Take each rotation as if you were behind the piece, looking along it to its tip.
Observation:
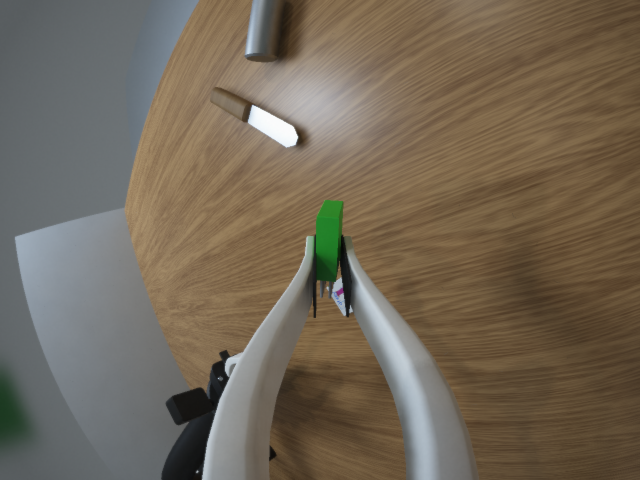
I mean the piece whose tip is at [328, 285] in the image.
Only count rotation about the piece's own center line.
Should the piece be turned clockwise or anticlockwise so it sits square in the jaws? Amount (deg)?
9° anticlockwise

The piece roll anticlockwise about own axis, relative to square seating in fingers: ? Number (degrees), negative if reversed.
-9
